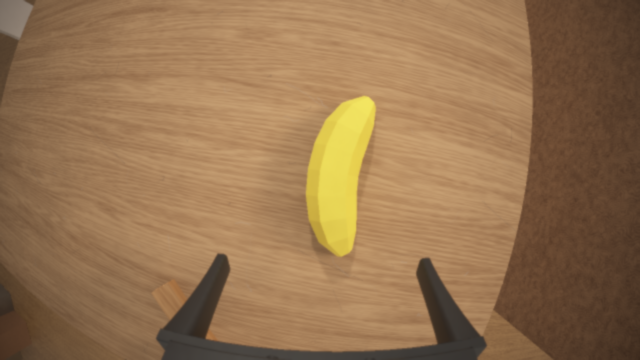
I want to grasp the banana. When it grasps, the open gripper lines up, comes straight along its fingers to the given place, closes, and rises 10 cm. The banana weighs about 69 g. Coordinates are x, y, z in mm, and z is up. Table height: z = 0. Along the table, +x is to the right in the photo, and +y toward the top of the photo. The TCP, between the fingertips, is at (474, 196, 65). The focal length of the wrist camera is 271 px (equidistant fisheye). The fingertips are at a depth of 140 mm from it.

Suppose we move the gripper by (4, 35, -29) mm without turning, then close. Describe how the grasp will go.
The fingers miss it, and close on air.

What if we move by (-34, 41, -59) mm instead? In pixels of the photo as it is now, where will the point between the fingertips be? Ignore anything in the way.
(277, 186)

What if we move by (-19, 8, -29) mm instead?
(294, 240)

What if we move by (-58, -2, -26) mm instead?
(234, 253)

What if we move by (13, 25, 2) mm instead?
(349, 223)
